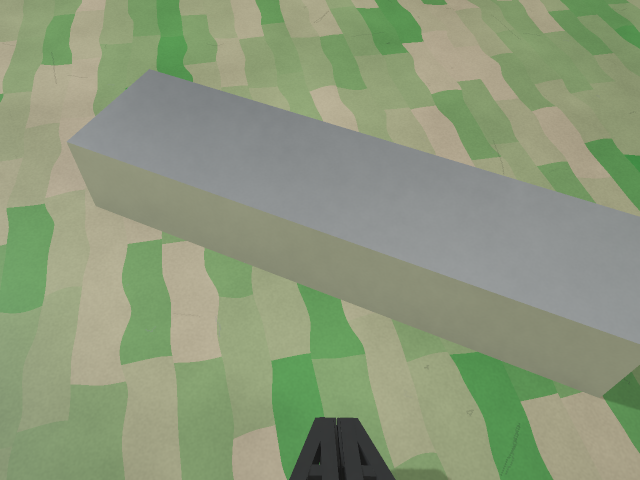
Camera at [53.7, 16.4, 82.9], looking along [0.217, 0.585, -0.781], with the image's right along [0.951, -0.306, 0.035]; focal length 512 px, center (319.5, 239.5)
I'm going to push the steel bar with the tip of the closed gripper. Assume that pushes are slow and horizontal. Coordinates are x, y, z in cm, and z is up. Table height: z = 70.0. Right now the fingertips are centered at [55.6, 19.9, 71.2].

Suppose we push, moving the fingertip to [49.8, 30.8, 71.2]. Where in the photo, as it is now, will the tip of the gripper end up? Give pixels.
[58, 157]

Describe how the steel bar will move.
It slides along with almost no turn.

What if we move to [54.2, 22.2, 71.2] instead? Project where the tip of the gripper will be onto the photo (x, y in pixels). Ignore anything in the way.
[250, 352]

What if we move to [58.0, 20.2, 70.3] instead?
[418, 397]

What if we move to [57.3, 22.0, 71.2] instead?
[373, 328]
